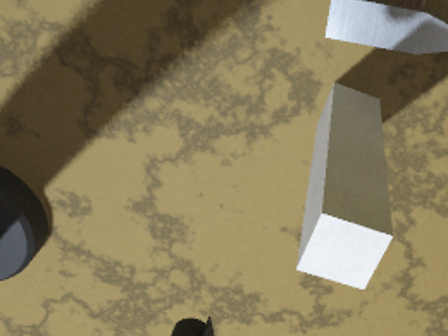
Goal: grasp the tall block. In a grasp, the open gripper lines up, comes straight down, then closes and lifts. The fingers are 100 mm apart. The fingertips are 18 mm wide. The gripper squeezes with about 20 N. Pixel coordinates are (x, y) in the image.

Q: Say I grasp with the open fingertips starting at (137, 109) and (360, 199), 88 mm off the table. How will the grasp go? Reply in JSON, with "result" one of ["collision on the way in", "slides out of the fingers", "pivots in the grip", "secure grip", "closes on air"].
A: {"result": "collision on the way in"}
